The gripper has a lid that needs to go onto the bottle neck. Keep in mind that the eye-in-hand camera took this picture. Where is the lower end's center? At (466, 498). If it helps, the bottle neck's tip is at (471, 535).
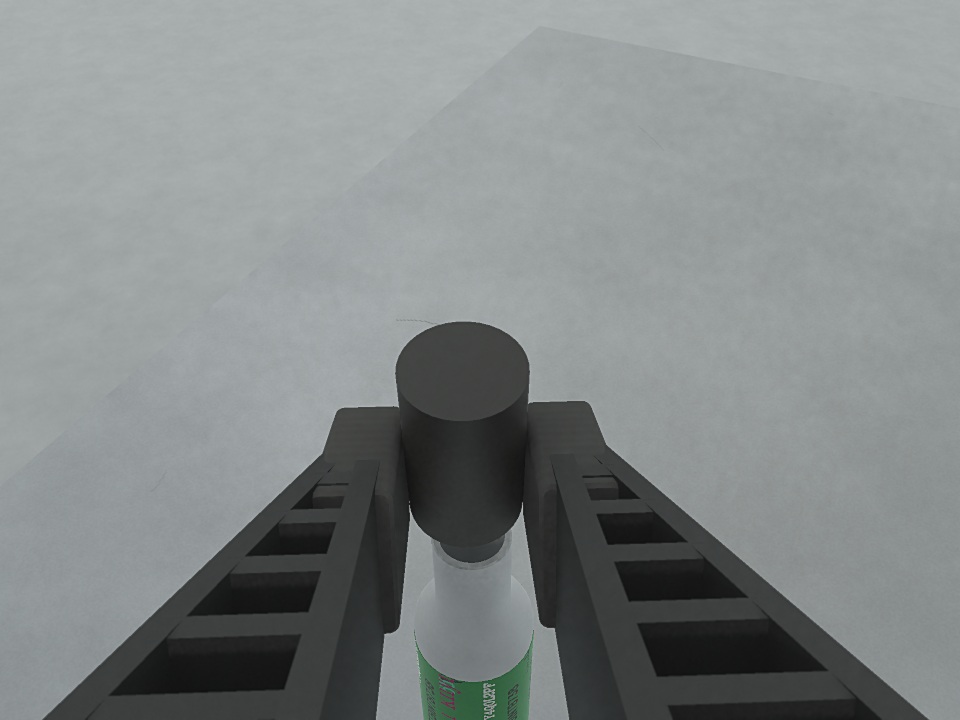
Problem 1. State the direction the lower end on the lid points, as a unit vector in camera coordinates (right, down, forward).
[0.00, 0.68, 0.73]

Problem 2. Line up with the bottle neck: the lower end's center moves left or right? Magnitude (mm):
right, 0.7 mm

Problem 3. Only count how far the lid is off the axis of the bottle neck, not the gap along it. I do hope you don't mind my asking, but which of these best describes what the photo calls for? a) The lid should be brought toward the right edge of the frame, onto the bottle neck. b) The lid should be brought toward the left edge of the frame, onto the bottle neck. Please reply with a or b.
a

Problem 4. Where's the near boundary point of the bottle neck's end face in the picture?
(472, 569)

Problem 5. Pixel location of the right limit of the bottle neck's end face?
(512, 533)

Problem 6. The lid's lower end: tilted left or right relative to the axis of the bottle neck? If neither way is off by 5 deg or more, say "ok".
ok

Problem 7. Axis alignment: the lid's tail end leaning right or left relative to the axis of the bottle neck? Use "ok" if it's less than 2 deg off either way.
ok

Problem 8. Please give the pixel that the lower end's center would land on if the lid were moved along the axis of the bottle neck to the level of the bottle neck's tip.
(467, 535)

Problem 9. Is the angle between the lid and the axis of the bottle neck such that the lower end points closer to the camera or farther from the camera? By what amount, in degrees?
farther, 5 deg

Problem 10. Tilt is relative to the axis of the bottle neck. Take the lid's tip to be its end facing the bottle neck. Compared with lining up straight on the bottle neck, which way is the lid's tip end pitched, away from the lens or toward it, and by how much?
Away from the lens, 5°

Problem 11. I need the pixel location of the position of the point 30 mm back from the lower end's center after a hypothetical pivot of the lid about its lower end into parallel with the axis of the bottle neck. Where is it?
(461, 356)

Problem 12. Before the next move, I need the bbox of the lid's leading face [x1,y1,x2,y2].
[409, 453, 522, 547]

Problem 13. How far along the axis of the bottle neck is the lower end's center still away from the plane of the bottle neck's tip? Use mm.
9.3 mm

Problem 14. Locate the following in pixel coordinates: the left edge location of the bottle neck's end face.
(431, 536)
